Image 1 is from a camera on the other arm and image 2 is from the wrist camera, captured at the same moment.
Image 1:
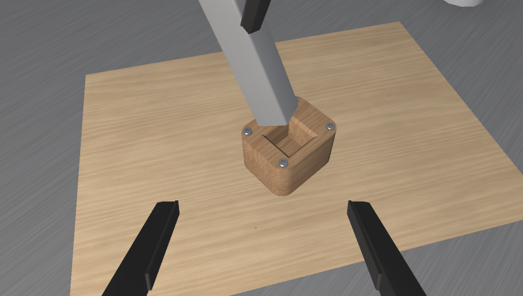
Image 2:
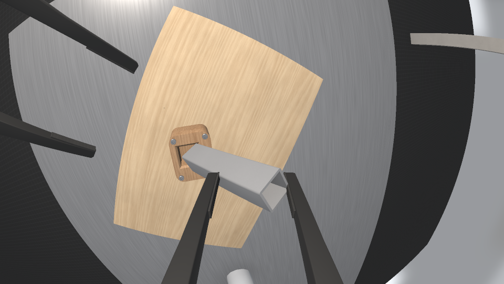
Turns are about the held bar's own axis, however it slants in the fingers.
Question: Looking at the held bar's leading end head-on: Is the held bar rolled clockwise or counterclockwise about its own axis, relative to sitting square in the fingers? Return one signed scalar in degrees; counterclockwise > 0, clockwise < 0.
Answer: -34
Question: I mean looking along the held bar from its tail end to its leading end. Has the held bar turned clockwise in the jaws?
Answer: no
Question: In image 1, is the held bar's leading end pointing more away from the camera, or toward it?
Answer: away
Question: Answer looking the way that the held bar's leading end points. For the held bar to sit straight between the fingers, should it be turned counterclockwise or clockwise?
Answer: clockwise
